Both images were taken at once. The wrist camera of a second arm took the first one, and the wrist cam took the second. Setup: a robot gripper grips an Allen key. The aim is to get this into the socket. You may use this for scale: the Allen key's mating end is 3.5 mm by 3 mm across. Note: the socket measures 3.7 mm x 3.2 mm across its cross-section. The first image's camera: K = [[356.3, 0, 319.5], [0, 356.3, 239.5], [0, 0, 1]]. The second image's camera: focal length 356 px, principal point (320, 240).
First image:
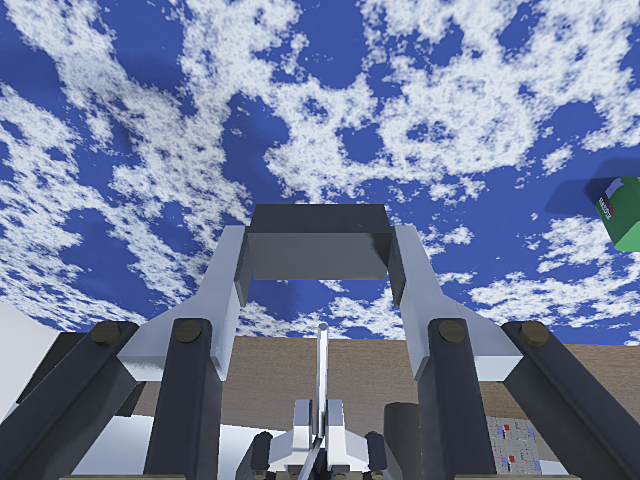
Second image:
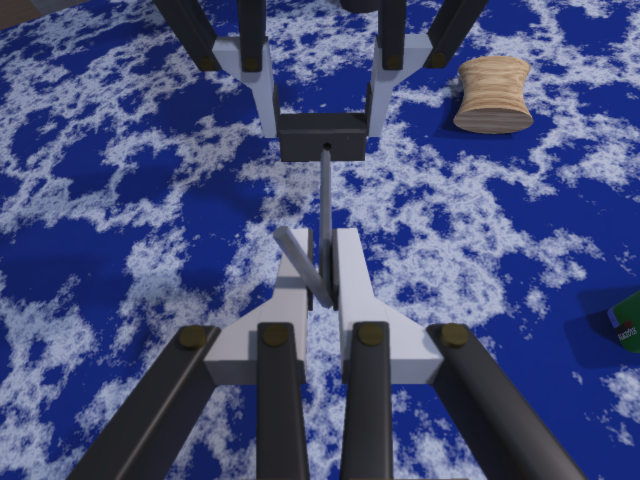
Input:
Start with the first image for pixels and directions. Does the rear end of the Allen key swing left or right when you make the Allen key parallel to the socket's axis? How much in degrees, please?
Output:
Right, 1°

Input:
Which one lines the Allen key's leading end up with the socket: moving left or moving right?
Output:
Right

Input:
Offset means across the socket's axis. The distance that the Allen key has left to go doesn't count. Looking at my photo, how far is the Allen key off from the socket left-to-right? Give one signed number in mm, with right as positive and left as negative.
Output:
-1 mm

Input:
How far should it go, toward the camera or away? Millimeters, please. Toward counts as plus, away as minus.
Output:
-7 mm

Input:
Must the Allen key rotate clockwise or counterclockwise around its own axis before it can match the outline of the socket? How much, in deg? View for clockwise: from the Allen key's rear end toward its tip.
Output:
Can't tell exactly from this view: probably between 48° clockwise and 17° clockwise. I'd look again from closer, or from another side.
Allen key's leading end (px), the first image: (323, 326)
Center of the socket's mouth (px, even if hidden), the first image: (325, 266)
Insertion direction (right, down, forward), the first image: [0.00, -0.82, -0.57]
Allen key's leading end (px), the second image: (325, 154)
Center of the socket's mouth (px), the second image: (326, 147)
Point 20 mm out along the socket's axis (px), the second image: (327, 174)
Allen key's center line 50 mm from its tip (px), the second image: (325, 255)
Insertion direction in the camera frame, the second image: [0.00, -0.69, 0.72]
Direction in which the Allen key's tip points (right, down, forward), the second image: [0.01, -0.69, 0.72]
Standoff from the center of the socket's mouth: 17 mm
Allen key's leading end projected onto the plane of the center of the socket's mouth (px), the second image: (325, 131)
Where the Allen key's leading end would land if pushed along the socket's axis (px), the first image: (323, 282)
